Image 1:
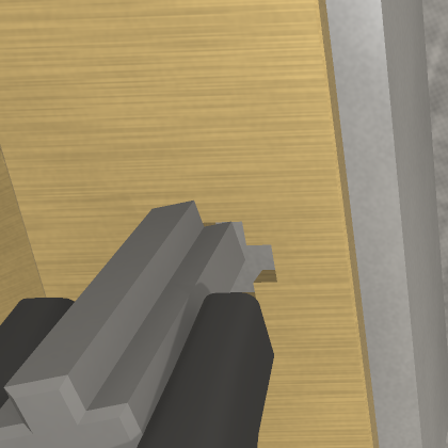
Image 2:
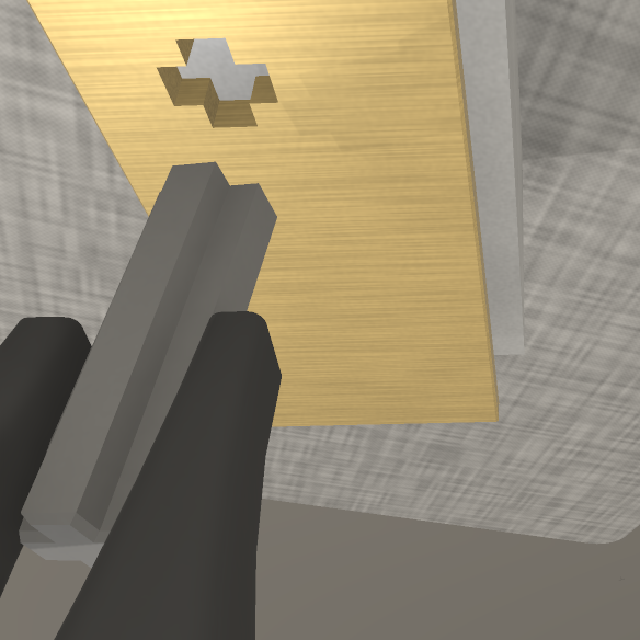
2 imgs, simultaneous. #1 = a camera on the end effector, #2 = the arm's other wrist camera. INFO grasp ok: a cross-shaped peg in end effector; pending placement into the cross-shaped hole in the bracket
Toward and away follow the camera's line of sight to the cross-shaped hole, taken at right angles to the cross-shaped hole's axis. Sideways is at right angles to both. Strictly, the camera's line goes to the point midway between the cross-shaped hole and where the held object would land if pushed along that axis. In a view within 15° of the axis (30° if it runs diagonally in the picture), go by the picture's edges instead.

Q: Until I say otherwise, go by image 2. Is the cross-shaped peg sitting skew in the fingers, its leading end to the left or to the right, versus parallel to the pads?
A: Right

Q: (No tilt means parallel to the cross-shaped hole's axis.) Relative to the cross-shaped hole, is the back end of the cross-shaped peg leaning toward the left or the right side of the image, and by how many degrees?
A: Toward the left side, 5.5 degrees

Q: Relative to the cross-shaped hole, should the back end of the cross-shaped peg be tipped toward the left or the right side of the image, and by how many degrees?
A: Toward the right side, 5.5 degrees

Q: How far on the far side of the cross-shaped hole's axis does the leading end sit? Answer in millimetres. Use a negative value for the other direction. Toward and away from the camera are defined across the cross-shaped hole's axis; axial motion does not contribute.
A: 5.2

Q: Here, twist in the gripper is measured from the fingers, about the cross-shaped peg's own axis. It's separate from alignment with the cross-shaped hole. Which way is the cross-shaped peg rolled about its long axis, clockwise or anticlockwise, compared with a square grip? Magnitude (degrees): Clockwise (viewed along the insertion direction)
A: Anticlockwise, 8.2°

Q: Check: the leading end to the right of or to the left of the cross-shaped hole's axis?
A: Right

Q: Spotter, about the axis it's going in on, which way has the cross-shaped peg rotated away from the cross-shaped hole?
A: Counterclockwise
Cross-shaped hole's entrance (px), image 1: [230, 264]
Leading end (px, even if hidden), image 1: [192, 248]
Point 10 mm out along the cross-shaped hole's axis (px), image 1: [204, 295]
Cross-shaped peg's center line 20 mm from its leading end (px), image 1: [140, 330]
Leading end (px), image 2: [220, 199]
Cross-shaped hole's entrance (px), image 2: [218, 85]
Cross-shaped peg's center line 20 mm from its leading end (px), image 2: [160, 357]
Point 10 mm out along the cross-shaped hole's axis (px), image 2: [200, 154]
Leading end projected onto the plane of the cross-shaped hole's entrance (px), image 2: [237, 129]
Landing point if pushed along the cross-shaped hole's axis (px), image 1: [220, 219]
